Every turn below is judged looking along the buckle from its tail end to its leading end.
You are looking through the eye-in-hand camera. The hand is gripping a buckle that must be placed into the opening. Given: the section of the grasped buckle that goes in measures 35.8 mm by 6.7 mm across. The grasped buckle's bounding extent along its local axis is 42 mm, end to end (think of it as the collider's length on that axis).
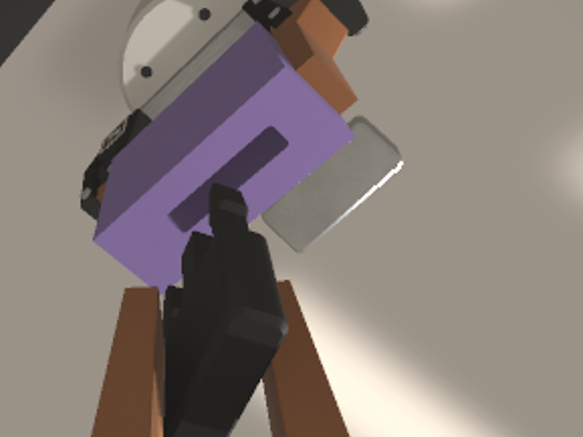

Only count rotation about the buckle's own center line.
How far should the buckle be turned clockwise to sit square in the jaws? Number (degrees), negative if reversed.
-24
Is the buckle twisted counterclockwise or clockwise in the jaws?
Clockwise
